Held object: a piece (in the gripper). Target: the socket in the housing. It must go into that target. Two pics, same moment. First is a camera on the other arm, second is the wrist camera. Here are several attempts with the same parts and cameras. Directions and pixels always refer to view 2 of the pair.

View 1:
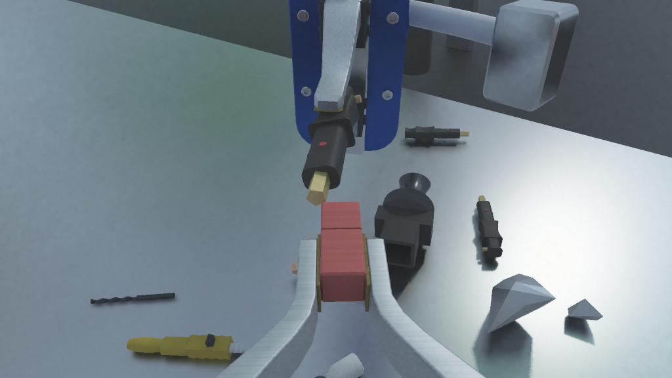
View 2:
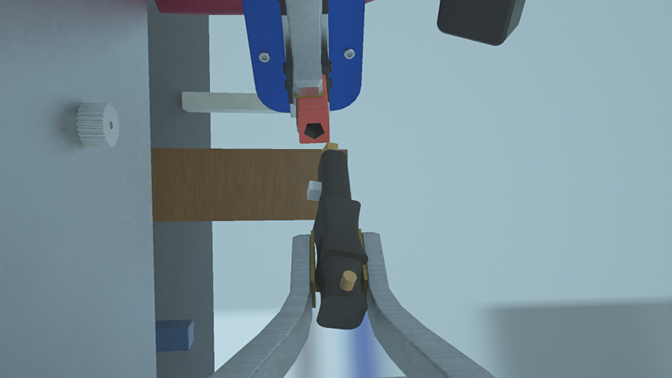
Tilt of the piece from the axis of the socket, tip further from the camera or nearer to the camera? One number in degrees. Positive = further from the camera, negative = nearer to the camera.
8
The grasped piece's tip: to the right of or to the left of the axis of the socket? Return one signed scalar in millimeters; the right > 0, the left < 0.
5
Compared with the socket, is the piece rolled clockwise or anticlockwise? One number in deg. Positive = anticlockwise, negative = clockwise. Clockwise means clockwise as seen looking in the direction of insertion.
-13
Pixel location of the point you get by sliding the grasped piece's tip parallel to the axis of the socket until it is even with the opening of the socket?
(330, 145)

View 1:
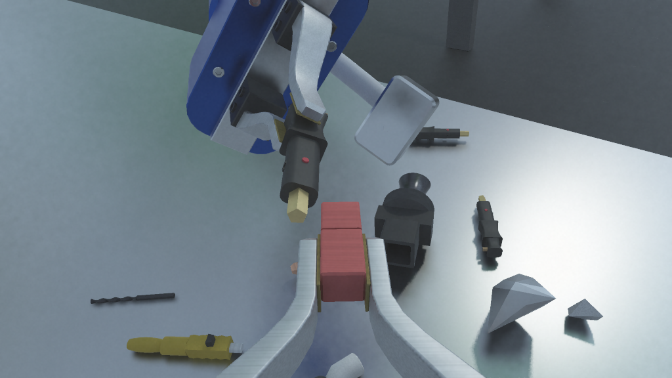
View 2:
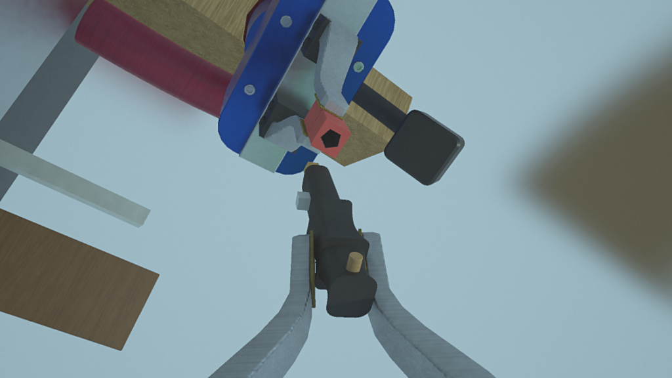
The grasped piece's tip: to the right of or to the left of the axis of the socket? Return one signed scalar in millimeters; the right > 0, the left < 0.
-8
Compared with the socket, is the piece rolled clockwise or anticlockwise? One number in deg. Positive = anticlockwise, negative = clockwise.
21
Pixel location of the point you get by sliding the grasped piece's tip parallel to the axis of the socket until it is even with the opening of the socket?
(311, 167)

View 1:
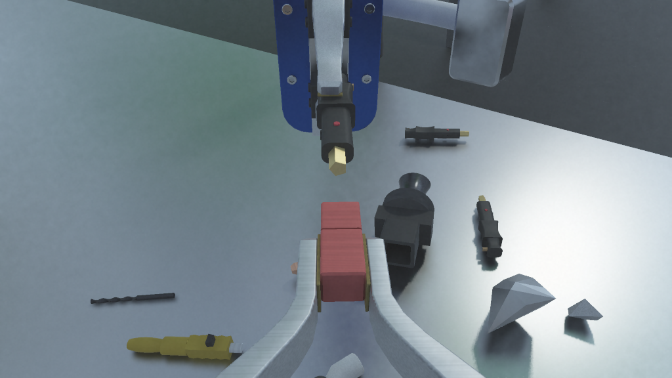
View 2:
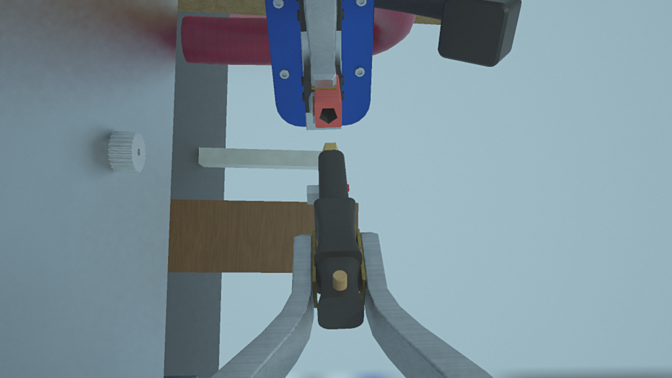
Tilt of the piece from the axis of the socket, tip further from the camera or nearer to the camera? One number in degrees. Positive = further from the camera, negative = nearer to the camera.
0
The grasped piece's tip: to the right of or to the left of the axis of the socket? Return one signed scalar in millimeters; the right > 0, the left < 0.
0
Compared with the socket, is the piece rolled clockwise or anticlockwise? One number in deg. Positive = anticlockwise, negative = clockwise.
0
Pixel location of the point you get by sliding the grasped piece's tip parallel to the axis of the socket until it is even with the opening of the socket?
(328, 115)

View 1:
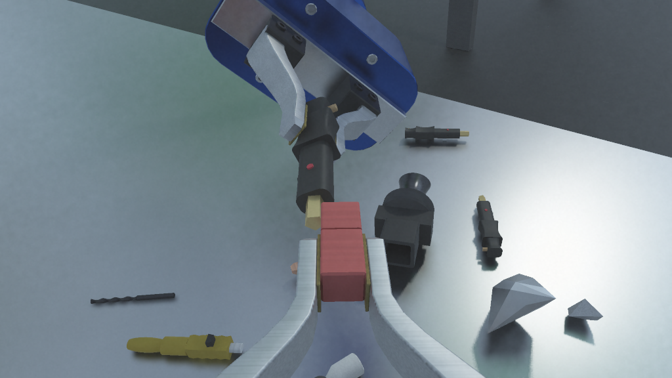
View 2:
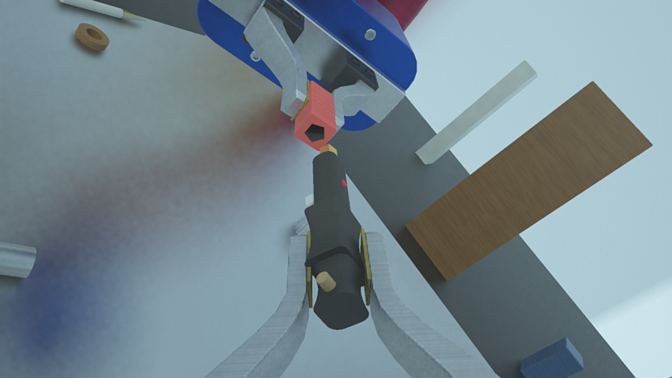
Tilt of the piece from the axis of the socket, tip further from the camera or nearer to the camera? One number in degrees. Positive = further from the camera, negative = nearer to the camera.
1
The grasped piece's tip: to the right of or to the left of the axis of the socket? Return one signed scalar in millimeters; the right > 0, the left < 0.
4
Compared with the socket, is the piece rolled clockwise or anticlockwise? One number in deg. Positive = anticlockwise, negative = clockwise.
-23
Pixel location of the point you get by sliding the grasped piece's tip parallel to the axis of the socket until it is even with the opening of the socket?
(327, 150)

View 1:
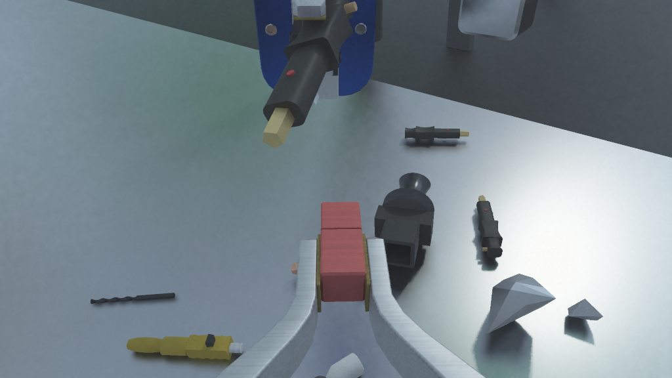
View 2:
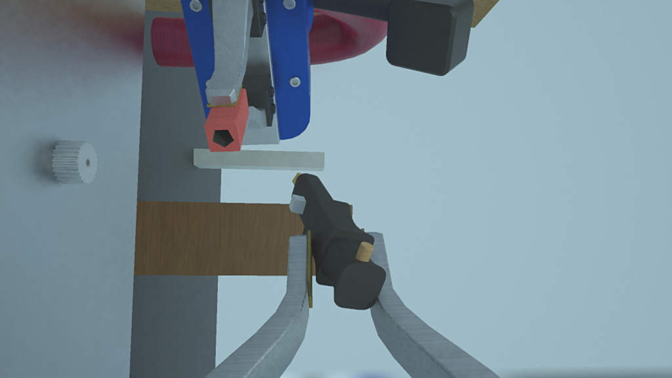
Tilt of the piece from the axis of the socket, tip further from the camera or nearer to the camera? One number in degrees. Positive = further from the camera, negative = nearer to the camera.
18
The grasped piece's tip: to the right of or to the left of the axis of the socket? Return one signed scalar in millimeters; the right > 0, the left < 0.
25
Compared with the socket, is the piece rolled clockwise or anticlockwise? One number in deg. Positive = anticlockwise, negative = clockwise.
-22
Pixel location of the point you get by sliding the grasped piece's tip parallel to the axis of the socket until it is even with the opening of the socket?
(300, 177)

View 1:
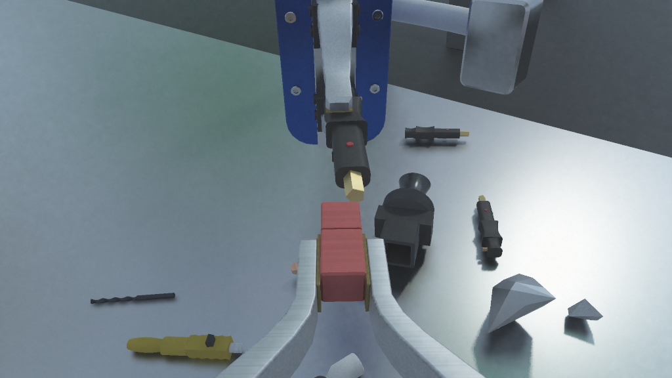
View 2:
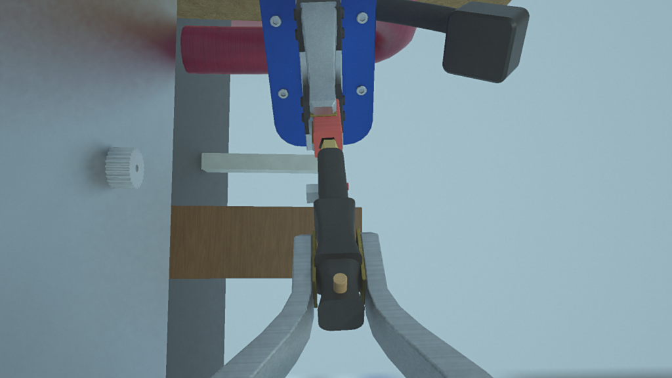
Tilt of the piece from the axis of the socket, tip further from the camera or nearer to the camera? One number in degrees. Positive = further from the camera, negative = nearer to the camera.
-2
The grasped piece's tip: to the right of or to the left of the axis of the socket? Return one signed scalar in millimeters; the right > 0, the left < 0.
0
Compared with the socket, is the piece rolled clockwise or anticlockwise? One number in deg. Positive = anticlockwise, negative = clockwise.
-1
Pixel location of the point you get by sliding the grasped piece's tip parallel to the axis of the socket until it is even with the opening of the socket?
(328, 132)
